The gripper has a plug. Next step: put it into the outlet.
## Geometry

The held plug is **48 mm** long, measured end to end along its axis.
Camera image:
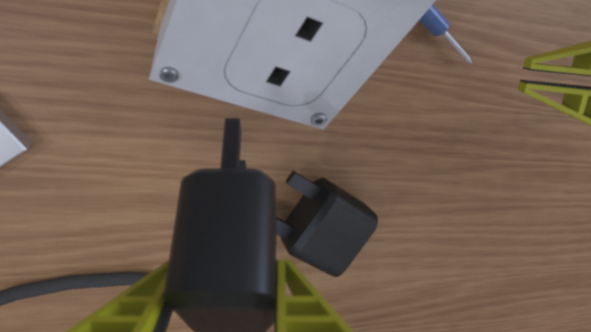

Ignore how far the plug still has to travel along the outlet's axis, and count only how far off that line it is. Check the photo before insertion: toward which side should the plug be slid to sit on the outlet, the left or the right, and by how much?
The right, 18 mm

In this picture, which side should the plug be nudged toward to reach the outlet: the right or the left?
It should be nudged toward the right.

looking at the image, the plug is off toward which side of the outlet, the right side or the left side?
the left side

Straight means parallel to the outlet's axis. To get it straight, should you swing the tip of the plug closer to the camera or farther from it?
farther

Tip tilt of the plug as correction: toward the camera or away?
As correction, the tip should be tilted 5° away from the camera.

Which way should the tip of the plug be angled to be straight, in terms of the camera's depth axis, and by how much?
Away from the camera, 5°

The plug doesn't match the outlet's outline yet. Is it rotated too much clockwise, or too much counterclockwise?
It's rotated too much counterclockwise.

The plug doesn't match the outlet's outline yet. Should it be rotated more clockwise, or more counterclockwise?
It should be rotated more clockwise.

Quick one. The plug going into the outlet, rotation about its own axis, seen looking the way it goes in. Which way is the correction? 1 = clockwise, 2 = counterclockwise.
1

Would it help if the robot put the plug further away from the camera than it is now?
No

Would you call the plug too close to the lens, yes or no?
No

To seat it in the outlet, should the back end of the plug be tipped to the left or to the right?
right
